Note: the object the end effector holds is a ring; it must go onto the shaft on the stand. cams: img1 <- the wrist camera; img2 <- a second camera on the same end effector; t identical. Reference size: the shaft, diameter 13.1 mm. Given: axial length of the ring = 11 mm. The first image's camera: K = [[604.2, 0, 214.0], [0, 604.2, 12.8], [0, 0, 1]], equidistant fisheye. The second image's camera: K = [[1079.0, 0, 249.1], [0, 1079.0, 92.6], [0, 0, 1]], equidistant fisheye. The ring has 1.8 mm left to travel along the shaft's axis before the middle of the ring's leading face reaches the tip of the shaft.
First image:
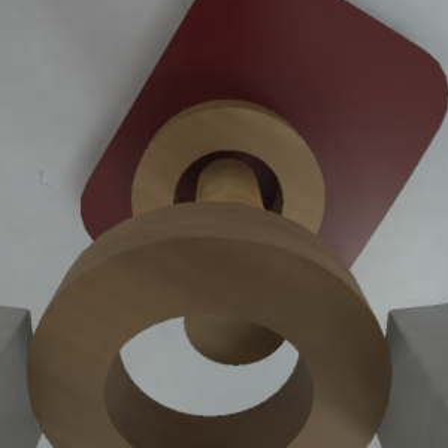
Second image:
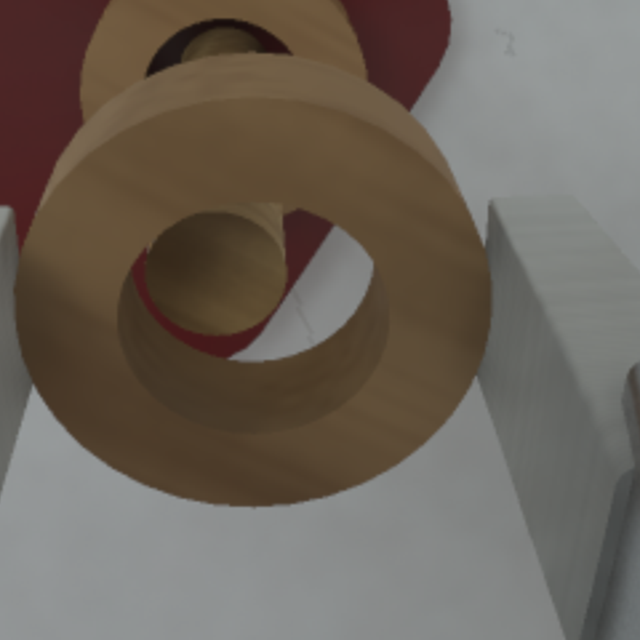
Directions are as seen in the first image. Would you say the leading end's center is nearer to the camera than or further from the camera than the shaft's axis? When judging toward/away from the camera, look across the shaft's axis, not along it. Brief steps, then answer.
The first image: leading end at (209, 347), shaft at (237, 322)
The second image: leading end at (252, 259), shaft at (215, 275)
Let g be the gap along the axis, d the offset away from the first image's camera, and s the offset to the right in the first image
s ≈ -3.5 mm
In the first image it looks 2.9 mm out along the axis: 0.49 g + 0.87 d + 0.04 s = 2.9
In the second image it looks -1.6 mm out along the axis: 0.48 g - 0.87 d + 0.09 s = -1.6
Solving: g = 1.8 mm, d = 2.5 mm
Answer: further

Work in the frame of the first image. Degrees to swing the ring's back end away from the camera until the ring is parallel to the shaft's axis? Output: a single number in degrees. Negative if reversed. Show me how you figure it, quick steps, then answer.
If it were straight, the ring would be seen about 32° from end-on
It's seen about 32° from end-on
Its back end leans 32 - 32 = 0°
Answer: 0

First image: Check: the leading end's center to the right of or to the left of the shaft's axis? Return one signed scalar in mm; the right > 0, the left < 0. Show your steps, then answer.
Leading end at (209, 347), shaft at (237, 322)
Gap along the axis ≈ 1.8 mm
Pushed straight on, it lands at (209, 340)
Its miss has a component of 28.4 px to the left
Scale that way ≈ 8.19 px/mm
Offset = 28.4 / 8.19 = 3.5 mm
Answer: -3.5

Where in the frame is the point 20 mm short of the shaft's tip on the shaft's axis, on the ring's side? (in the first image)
(244, 421)

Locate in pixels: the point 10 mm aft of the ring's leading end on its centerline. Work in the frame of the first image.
(208, 394)

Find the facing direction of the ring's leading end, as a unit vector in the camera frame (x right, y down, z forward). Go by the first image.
[0.00, 0.00, 1.00]

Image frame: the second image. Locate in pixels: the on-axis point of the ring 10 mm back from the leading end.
(253, 317)

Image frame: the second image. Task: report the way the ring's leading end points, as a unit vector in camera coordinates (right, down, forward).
[-0.01, -0.33, 0.94]

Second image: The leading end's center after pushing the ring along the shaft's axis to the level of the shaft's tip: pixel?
(252, 250)
